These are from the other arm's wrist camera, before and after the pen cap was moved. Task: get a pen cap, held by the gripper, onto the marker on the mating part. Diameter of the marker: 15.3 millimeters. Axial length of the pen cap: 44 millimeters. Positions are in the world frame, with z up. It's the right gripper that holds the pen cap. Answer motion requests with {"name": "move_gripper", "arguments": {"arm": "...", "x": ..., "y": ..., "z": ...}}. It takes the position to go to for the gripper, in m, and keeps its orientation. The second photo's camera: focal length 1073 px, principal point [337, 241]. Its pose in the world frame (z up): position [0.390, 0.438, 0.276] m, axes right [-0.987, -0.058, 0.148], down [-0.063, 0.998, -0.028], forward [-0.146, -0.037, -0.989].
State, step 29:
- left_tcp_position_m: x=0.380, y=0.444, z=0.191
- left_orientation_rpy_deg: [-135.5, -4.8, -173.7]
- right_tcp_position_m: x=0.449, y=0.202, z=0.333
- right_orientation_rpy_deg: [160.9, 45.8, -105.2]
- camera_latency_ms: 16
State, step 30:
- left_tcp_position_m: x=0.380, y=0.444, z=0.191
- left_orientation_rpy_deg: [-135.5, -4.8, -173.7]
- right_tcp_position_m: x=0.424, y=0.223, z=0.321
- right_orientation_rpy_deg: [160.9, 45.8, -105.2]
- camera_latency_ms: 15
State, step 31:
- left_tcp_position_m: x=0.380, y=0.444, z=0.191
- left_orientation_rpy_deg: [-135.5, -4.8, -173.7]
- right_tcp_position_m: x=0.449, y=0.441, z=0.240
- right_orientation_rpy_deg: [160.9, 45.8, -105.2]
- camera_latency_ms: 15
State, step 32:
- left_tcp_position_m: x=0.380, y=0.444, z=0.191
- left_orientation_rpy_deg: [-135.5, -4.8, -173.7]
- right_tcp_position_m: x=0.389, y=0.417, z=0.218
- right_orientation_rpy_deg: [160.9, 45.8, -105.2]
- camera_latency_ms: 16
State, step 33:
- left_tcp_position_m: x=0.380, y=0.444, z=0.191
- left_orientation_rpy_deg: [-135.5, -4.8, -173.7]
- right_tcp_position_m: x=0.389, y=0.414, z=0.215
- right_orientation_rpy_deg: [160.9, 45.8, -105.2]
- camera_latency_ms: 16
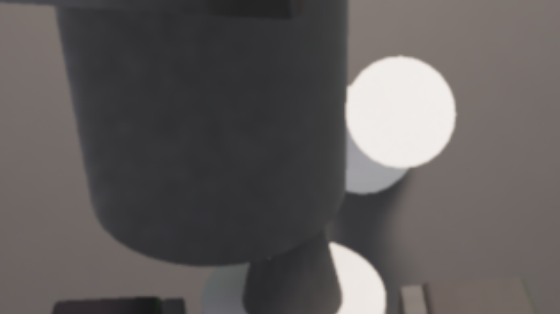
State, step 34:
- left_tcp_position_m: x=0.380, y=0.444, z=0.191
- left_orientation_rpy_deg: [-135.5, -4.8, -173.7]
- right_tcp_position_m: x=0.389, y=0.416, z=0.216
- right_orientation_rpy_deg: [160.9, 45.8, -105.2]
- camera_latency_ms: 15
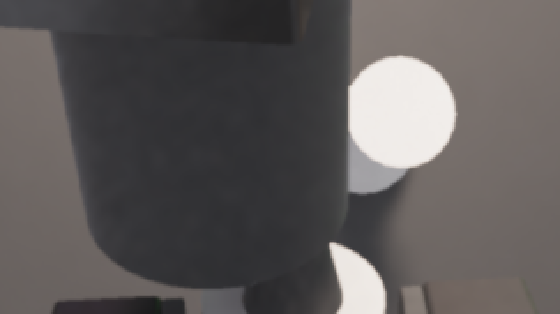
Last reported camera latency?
15 ms
